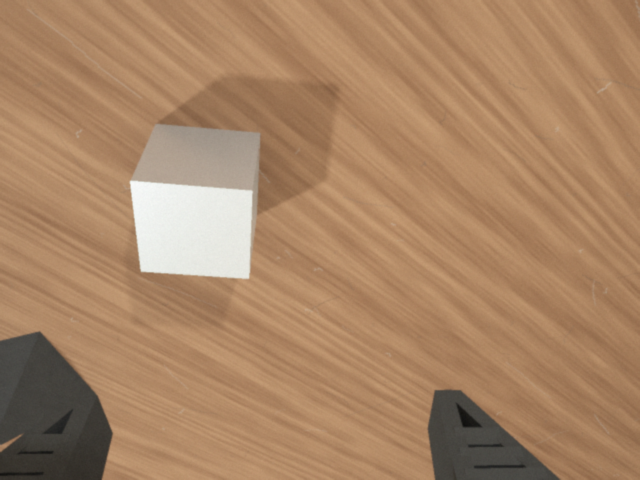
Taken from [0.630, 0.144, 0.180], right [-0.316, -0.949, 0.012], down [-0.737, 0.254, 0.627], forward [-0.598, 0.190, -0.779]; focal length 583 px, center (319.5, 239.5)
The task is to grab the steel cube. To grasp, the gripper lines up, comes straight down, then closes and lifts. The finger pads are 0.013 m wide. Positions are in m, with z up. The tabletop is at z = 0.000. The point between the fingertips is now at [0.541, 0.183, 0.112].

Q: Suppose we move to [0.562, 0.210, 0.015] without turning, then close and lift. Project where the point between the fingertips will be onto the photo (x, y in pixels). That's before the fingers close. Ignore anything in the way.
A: [180, 124]

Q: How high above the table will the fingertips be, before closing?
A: 0.015 m

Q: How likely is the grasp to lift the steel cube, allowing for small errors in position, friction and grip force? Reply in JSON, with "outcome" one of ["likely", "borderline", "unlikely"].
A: {"outcome": "unlikely"}

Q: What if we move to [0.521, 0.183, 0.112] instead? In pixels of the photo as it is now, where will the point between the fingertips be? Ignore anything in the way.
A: [303, 465]

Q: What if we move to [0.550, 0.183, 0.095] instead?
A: [258, 316]
